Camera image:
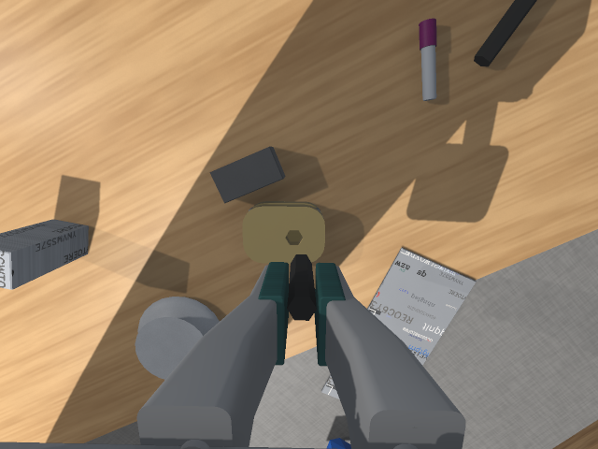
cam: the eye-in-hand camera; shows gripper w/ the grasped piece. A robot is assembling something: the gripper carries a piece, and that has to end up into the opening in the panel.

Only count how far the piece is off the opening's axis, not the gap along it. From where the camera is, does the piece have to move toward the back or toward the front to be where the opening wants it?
front
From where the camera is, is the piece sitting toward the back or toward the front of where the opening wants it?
back
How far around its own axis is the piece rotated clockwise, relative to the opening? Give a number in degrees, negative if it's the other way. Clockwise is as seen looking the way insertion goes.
+0.3
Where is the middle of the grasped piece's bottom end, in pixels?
[301, 263]
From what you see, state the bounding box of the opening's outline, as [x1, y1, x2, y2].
[286, 230, 302, 245]
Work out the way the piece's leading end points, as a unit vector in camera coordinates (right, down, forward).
[0.00, -0.23, 0.97]
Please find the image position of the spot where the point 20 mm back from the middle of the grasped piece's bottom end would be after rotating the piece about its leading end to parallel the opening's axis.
[300, 278]
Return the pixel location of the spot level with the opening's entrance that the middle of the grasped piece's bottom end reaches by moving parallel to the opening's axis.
[301, 240]
